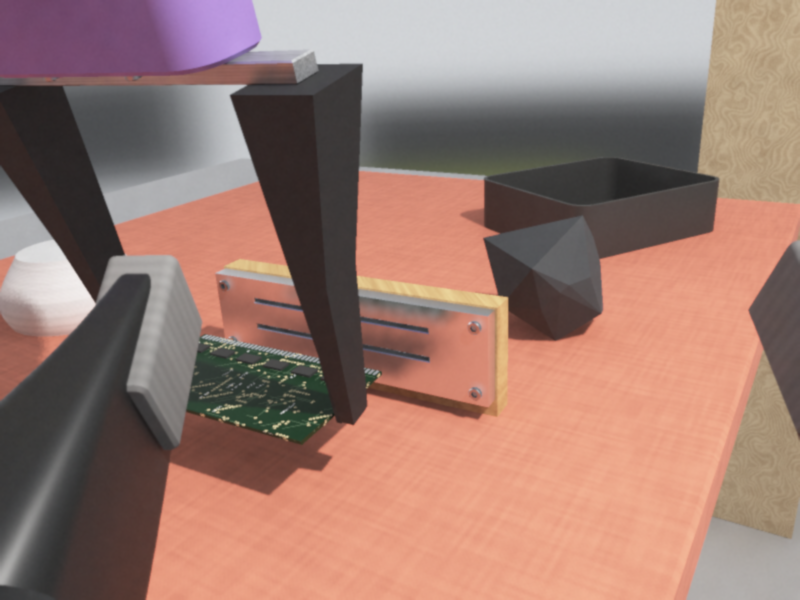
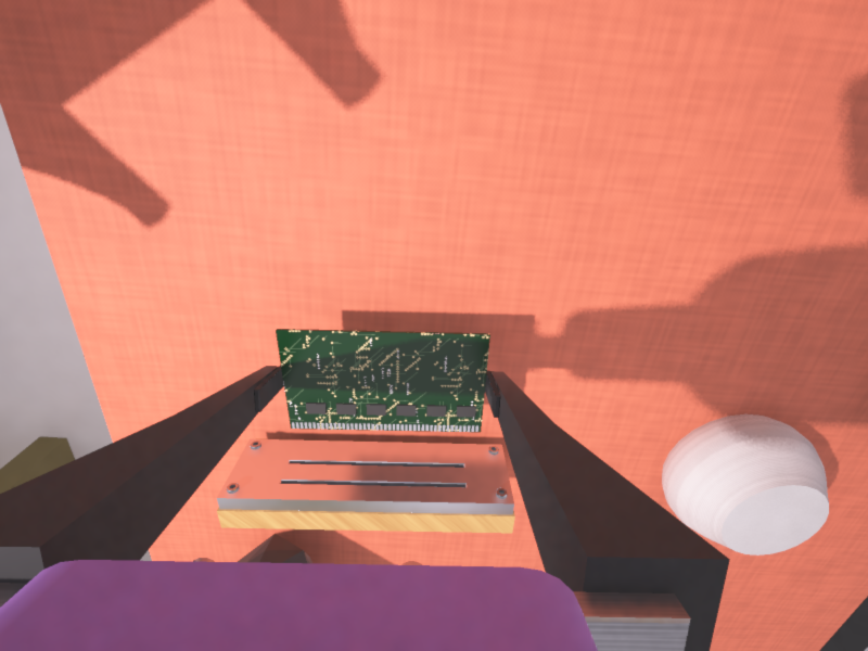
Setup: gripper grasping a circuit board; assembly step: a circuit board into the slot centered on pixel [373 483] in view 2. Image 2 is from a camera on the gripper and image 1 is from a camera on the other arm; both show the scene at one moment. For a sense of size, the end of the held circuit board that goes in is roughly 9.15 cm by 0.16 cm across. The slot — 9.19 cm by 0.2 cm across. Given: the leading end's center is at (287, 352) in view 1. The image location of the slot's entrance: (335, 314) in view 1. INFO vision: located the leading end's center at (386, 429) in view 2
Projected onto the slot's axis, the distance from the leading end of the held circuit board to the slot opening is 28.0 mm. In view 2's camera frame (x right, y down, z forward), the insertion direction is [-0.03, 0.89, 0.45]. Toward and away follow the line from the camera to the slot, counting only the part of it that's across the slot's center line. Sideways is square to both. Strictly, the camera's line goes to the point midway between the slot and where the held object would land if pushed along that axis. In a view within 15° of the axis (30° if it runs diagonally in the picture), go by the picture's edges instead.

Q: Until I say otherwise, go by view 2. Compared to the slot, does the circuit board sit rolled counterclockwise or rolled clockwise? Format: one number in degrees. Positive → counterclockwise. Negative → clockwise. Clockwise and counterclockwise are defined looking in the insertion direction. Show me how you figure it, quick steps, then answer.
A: Across its leading end, its midline runs from (295, 427) to (476, 431)
Matched to the slot, that would run from (295, 427) to (476, 431)
So it's rolled about 0°
So: 0

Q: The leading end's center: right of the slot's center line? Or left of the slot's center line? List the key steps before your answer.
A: Leading end at (386, 429), slot at (373, 483)
Gap along the axis ≈ 28.0 mm
Pushed straight in, it lands at (387, 472)
Its miss has a component of 13.9 px right
Scale that way ≈ 2.0 px/mm
Offset = 13.9 / 2.0 = 7.0 mm
So: Right

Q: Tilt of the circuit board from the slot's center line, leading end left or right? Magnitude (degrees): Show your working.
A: Leading end at (386, 429)
50 mm back along its center line: (383, 338)
If it were straight, that would be at (384, 338)
The difference has a component of 0.4 px left
At about 2.34 px/mm, that's 0.4 / 2.34 = 0.2 mm
Its back end leans asin(0.2 / 50) = 0° that way
So: 0 degrees

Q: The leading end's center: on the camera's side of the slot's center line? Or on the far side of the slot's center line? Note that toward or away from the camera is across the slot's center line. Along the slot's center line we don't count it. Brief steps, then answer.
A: View 2: leading end at (386, 429), slot at (373, 483)
View 1: leading end at (287, 352), slot at (335, 314)
Let g be the gap along the axis, d the offset away from view 2's camera, and s the offset to the right in view 2
s ≈ 7.0 mm
In view 2 it looks 23.8 mm out along the axis: 0.69 g + 0.73 d - 0.02 s = 23.8
In view 1 it looks 2.5 mm across the axis (down is positive): 0.89 d - 0.46 s = 2.5
Solving: g = 27.9 mm, d = 6.4 mm
So: Far side

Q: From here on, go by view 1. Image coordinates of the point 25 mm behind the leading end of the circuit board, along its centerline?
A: (248, 379)

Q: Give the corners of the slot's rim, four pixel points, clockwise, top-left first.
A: (257, 298), (423, 328), (423, 332), (257, 302)

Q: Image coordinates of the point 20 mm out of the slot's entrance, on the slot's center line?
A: (308, 331)

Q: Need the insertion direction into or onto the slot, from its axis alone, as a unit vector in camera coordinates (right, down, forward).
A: [0.48, -0.35, 0.81]

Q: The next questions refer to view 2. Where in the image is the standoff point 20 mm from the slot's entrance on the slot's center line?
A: (372, 452)

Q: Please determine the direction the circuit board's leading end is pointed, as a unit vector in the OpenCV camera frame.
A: [-0.03, 0.90, 0.44]

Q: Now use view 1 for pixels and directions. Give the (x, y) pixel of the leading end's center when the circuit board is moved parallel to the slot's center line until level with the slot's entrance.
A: (325, 327)
